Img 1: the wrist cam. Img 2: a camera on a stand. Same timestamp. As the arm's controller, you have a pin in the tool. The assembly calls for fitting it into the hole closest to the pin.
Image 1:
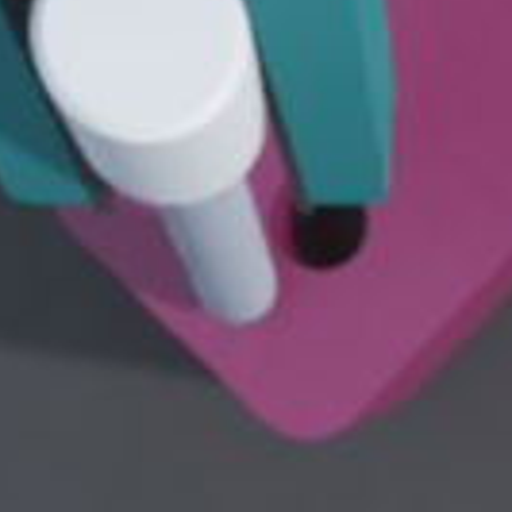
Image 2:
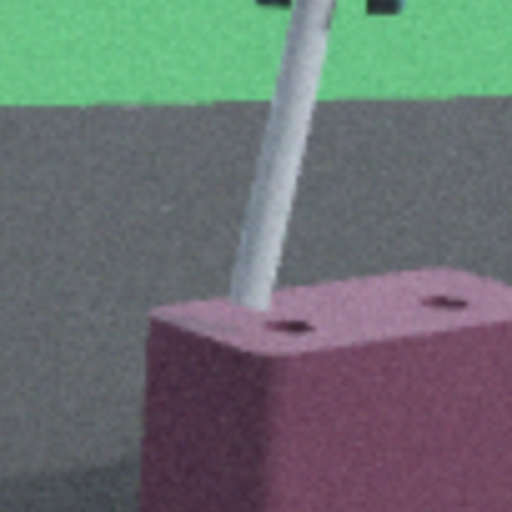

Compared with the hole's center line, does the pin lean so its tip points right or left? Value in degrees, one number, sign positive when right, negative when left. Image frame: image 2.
-9
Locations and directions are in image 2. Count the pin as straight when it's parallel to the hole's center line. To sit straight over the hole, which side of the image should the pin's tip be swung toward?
Right
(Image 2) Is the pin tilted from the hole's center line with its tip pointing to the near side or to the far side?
near side
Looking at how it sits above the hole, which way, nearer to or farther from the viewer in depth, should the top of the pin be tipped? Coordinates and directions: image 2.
Toward the viewer
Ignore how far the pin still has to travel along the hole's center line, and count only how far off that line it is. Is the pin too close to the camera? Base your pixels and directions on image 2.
Yes.
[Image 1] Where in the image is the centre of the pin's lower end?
(236, 283)
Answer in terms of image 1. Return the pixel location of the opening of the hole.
(319, 220)
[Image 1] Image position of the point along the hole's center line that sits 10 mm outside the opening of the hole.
(289, 221)
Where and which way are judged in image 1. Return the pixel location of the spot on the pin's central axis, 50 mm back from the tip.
(156, 76)
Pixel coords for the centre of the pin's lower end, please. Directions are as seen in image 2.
(247, 306)
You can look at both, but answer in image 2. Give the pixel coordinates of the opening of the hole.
(288, 326)
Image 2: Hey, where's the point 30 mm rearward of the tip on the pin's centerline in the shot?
(301, 63)
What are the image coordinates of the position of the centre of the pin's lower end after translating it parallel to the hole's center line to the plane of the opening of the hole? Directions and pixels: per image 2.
(245, 331)
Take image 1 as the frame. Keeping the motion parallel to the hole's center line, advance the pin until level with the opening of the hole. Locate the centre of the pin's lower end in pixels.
(247, 282)
